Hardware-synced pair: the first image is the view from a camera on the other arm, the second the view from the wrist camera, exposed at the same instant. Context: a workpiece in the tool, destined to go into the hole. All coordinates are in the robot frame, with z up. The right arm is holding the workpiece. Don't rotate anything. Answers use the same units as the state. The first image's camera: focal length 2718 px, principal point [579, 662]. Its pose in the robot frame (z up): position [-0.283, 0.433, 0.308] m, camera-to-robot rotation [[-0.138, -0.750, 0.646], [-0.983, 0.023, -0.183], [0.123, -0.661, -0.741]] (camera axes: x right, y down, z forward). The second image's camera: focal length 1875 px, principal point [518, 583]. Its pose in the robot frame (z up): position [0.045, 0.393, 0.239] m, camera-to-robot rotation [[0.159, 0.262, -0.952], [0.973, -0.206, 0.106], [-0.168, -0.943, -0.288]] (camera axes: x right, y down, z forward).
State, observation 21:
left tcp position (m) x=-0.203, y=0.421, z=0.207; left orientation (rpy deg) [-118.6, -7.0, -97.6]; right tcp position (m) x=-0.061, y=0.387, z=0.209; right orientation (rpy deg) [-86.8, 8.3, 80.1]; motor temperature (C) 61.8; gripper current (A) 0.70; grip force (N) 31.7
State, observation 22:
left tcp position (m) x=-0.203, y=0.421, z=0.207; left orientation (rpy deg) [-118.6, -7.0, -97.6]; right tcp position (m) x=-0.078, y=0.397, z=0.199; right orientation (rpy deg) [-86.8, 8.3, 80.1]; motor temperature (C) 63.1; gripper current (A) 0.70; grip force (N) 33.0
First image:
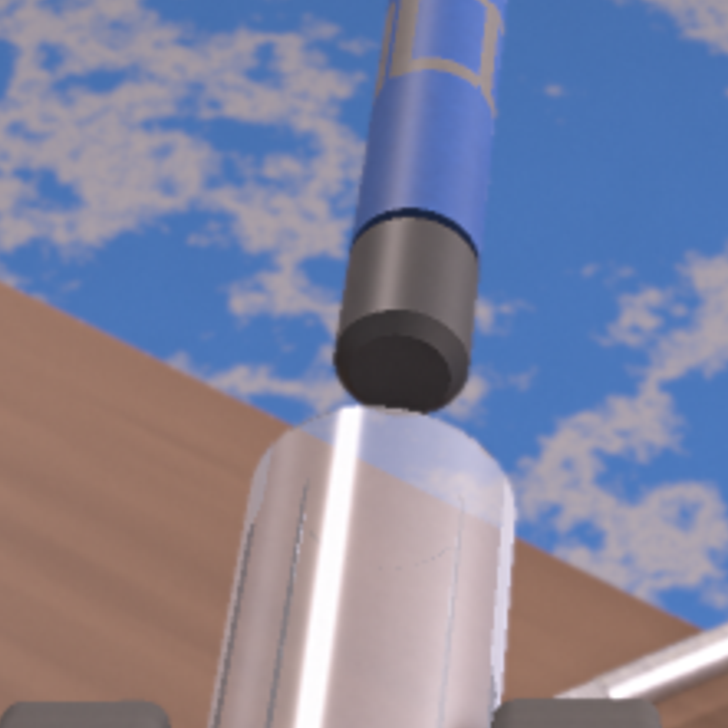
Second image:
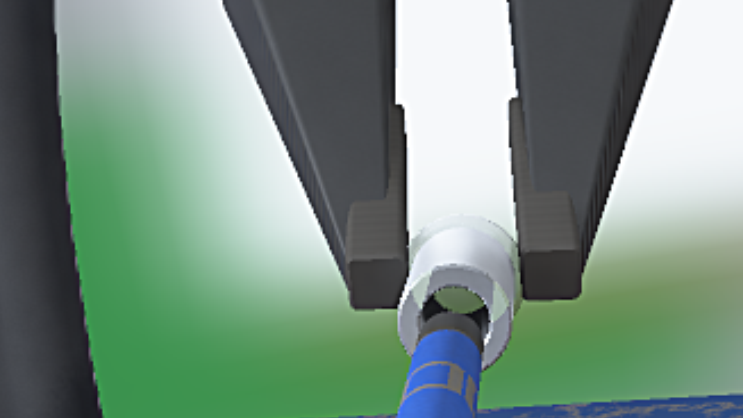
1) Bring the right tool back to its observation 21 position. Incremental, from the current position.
x=0.017, y=-0.010, z=0.010

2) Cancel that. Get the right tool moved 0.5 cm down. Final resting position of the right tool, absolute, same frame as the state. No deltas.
x=-0.078, y=0.397, z=0.194

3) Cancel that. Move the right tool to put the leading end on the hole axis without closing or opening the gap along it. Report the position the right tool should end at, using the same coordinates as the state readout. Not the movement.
x=-0.078, y=0.397, z=0.199
